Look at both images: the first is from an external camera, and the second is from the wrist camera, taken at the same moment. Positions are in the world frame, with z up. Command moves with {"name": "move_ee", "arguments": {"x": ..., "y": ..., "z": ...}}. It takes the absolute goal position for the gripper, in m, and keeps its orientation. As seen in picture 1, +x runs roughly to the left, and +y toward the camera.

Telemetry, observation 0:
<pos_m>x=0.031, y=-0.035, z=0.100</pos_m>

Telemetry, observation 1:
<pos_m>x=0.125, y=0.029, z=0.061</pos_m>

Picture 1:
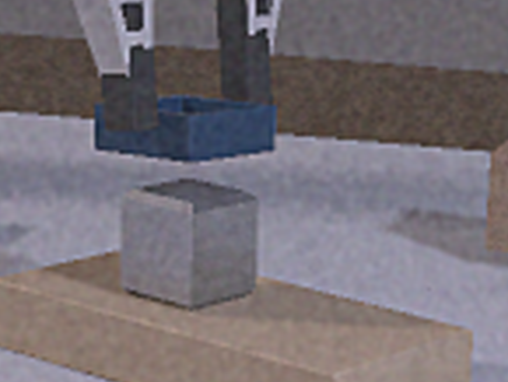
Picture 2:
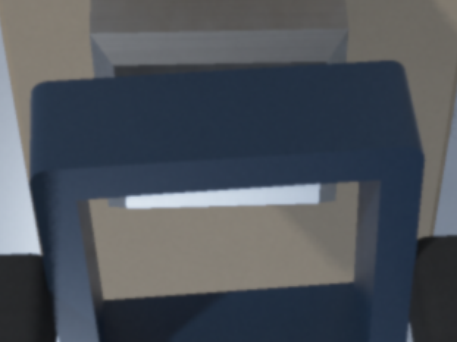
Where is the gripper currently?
x=0.125, y=0.029, z=0.061
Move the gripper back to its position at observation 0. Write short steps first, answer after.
Now at x=0.125, y=0.029, z=0.061
Move by x=-0.094, y=-0.064, z=0.039
x: 0.125 - 0.094 = 0.031
y: 0.029 - 0.064 = -0.035
z: 0.061 + 0.039 = 0.100
Answer: {"name": "move_ee", "arguments": {"x": 0.031, "y": -0.035, "z": 0.100}}
